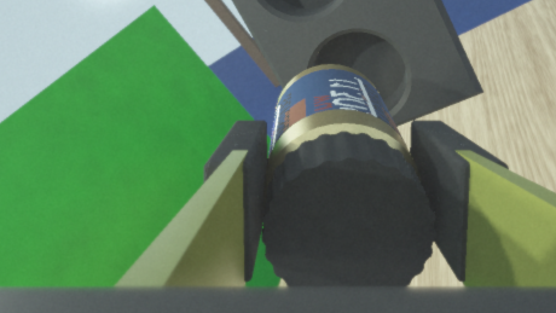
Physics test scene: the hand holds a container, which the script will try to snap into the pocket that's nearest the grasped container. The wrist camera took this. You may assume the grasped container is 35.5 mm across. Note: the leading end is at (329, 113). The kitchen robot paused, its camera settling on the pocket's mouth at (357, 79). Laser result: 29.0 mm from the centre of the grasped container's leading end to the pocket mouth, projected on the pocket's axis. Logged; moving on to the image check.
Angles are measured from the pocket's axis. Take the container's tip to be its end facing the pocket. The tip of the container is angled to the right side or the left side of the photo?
It is angled to the left side.
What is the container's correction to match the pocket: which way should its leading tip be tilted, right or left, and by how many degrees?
Right, 10.1 degrees
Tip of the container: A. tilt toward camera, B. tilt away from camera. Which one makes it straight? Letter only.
A
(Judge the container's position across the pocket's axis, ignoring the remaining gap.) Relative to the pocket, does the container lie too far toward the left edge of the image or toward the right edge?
It lies too far toward the left edge.
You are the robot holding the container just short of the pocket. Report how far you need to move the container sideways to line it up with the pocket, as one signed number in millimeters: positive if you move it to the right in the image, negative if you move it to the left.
+6.7 mm
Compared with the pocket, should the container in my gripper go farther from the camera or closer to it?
It should go closer to the camera.
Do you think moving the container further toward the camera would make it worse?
No
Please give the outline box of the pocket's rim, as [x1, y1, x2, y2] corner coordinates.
[311, 33, 406, 122]
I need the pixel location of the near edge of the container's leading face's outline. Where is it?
(340, 69)
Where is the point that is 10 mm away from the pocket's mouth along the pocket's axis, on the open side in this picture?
(355, 89)
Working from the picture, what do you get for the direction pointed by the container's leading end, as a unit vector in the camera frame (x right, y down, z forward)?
[0.00, -0.30, 0.96]
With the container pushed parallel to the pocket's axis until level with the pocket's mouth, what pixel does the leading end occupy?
(339, 83)
